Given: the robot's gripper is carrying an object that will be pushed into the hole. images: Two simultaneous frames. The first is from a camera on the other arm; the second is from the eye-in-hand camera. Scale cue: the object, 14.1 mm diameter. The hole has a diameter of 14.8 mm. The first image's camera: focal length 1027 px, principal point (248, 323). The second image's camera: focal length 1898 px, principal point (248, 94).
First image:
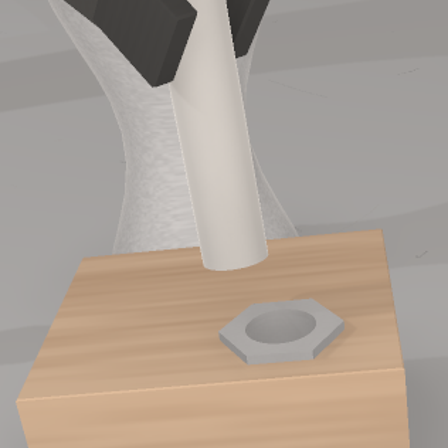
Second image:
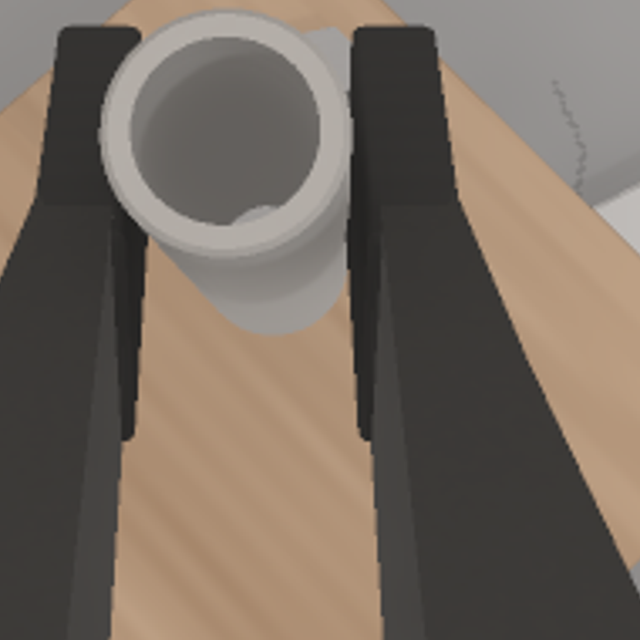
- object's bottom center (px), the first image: (235, 258)
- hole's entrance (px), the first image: (280, 326)
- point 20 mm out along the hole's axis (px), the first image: (269, 237)
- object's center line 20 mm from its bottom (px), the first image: (219, 167)
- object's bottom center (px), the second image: (273, 260)
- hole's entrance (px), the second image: (299, 142)
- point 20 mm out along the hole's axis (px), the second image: (304, 85)
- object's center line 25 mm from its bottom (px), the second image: (262, 231)
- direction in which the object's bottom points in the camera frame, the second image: [0.05, 0.18, 0.98]
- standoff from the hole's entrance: 11 mm
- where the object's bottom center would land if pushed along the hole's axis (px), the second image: (272, 282)
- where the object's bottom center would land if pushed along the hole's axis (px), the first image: (242, 303)
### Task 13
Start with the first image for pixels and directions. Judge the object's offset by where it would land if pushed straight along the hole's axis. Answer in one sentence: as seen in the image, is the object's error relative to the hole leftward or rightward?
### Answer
Its error is leftward.
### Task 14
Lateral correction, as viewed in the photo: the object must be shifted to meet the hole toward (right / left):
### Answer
Right
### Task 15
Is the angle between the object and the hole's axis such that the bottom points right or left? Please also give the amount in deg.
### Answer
2 degrees right
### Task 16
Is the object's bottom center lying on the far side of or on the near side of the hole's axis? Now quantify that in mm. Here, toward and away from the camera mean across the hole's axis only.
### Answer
13 mm to the far side
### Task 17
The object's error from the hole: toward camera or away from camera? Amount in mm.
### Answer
Away from camera, 13 mm.
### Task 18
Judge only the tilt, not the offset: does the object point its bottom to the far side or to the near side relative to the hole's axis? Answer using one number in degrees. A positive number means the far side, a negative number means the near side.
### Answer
-6
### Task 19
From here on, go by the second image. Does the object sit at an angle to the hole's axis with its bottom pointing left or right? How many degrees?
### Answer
3 degrees right
